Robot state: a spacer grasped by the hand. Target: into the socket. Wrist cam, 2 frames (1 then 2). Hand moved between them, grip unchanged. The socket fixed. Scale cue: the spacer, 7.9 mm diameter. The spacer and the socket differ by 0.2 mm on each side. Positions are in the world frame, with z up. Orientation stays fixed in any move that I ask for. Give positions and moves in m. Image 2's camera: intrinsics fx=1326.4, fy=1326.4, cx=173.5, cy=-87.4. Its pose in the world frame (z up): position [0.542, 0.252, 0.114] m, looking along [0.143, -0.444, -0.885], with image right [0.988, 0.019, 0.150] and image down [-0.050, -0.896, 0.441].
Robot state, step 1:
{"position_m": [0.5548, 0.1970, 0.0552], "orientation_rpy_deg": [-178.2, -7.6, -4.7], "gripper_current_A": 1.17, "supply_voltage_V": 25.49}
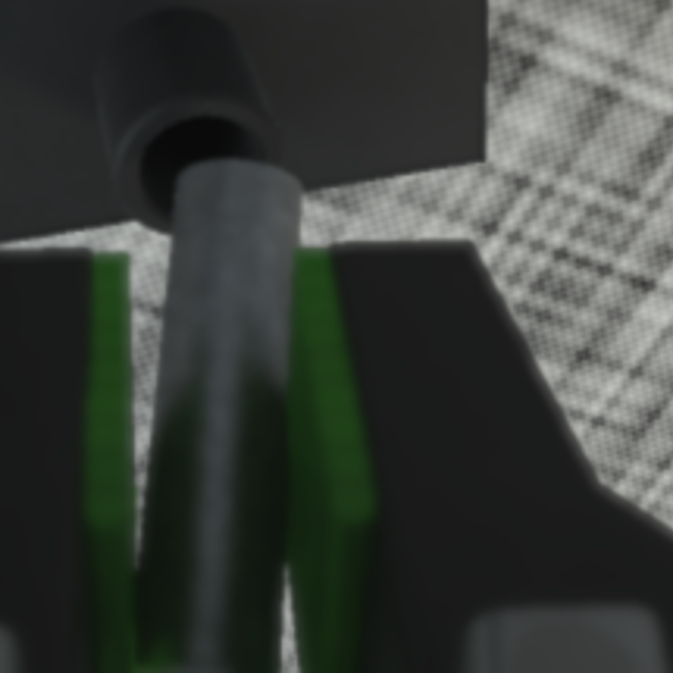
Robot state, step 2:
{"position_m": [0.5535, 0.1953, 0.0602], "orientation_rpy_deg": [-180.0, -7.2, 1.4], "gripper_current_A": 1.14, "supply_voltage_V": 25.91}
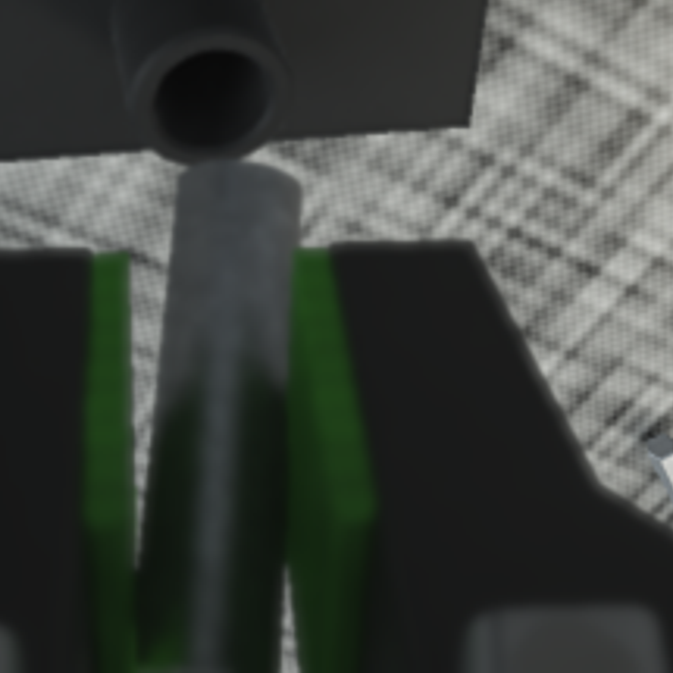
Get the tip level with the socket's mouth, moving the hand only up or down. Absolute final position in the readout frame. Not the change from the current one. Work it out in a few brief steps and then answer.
Now at [0.5535, 0.1953, 0.0602]
Move by [0.0000, 0.0000, -0.0094]
x: 0.5535 + 0.0000 = 0.5535
y: 0.1953 + 0.0000 = 0.1953
z: 0.0602 - 0.0094 = 0.0508
Answer: [0.5535, 0.1953, 0.0508]
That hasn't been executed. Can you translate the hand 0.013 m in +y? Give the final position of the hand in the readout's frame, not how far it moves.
[0.5535, 0.2083, 0.0602]
